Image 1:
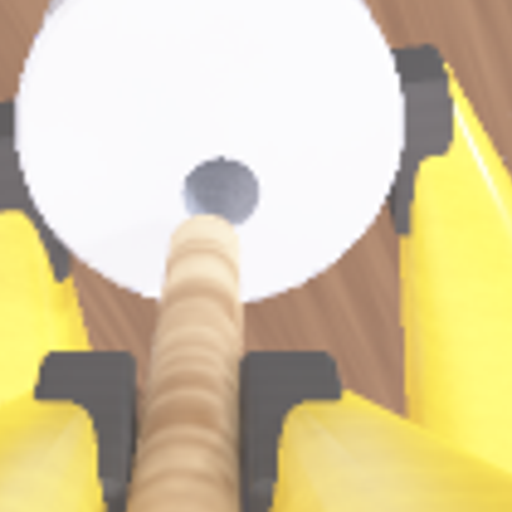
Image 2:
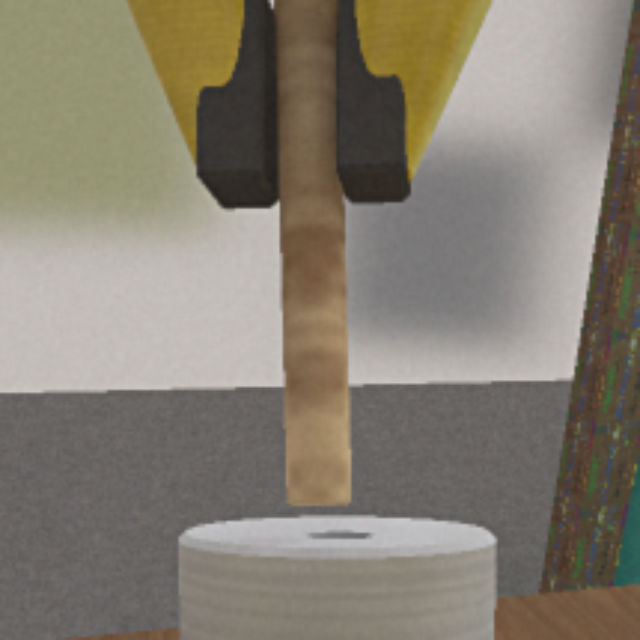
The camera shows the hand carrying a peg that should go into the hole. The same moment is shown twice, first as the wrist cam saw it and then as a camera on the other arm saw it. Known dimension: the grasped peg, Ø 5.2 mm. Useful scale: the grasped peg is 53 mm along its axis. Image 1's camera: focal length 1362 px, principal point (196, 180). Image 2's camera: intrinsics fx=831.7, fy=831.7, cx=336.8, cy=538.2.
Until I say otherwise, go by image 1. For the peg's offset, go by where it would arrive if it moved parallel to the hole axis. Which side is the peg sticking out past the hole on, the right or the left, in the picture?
left
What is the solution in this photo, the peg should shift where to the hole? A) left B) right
B
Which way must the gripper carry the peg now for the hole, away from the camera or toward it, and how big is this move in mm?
Toward the camera, 3.0 mm.
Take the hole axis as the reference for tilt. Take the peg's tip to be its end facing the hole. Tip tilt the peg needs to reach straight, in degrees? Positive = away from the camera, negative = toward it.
-5°
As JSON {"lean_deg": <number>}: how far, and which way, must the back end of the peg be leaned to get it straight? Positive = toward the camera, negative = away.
{"lean_deg": -5}
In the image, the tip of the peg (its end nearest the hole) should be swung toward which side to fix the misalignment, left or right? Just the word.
left
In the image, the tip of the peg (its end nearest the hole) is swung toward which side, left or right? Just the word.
right
